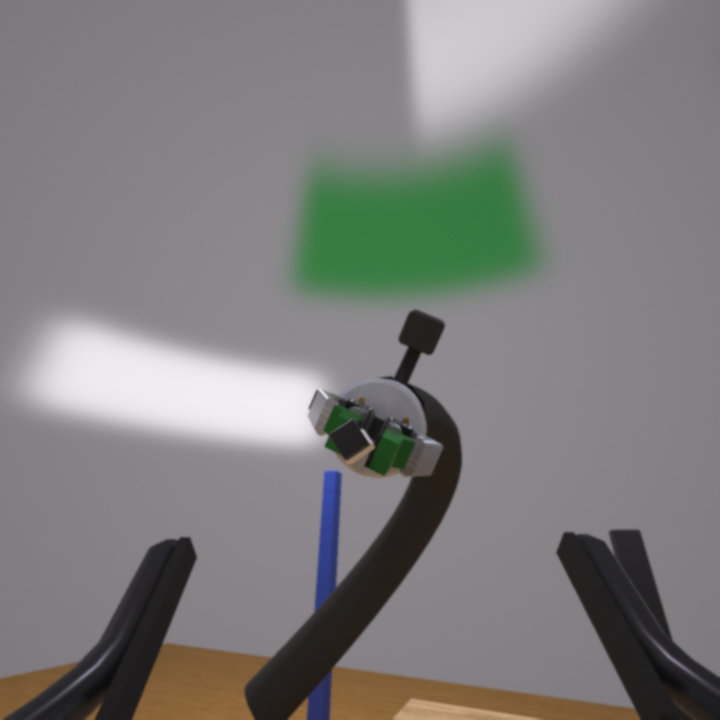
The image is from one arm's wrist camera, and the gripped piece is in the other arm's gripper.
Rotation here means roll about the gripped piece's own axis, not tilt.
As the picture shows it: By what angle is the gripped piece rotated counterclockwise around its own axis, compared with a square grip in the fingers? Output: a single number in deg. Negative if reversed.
-31.5
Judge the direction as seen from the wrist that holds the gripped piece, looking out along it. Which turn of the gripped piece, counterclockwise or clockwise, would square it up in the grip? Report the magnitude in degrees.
31.5 deg clockwise
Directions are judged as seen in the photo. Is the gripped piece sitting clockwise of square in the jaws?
Yes
